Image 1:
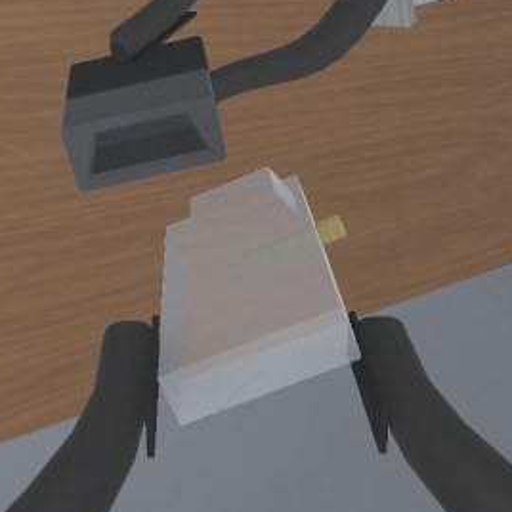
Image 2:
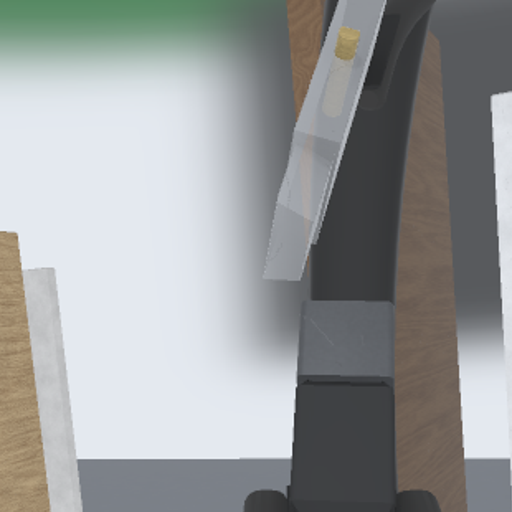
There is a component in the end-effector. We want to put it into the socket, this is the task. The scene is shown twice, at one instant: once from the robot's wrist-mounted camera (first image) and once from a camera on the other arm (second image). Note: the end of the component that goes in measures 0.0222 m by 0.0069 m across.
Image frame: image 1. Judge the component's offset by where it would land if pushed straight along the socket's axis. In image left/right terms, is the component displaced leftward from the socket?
No
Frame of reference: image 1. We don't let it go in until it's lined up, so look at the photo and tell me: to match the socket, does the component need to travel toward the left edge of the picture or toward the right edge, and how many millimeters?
Toward the left edge, 17.5 mm
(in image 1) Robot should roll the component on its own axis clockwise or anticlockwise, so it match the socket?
clockwise
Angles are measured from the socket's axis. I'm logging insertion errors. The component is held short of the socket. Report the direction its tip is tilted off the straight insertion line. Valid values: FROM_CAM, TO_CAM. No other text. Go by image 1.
FROM_CAM
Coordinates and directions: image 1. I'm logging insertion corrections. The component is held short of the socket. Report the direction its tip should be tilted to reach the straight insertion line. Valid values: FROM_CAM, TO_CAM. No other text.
TO_CAM
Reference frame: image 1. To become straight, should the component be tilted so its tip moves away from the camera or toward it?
It should be tilted so its tip moves toward the camera.
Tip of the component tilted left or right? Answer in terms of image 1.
Right
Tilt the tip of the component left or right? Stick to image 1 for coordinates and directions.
Left
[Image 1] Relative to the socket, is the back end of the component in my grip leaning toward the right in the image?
No
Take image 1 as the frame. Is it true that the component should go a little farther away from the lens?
No
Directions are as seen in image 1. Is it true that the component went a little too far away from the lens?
Yes
